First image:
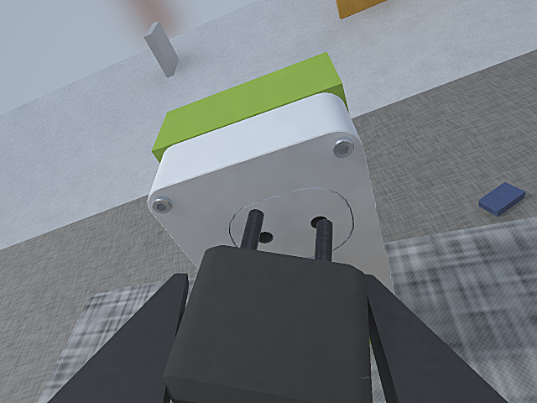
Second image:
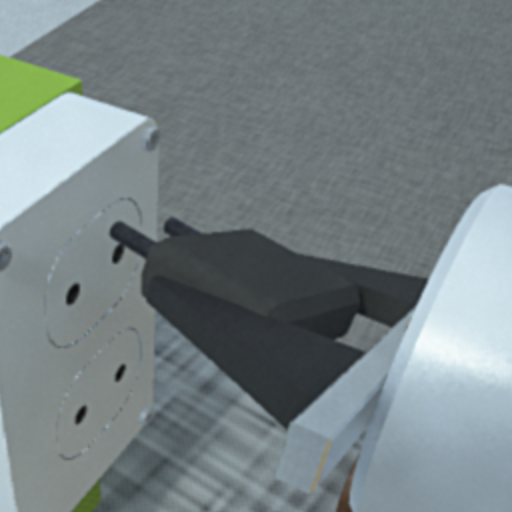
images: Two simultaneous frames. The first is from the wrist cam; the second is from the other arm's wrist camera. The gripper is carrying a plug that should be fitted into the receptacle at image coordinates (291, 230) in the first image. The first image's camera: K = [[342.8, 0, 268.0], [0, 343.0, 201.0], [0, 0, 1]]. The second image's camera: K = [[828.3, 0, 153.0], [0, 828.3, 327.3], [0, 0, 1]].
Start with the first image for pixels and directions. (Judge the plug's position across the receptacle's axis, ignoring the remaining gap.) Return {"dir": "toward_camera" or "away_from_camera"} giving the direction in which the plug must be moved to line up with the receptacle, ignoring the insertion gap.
{"dir": "away_from_camera"}
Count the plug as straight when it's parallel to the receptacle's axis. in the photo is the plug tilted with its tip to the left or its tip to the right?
right
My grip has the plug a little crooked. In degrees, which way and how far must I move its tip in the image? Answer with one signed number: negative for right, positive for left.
11°
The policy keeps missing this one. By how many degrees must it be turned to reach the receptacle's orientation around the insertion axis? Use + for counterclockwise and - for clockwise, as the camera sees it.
23°
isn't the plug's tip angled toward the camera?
yes
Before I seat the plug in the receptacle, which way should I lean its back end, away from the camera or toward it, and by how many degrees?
Toward the camera, by 3 degrees.
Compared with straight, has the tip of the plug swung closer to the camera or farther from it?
closer
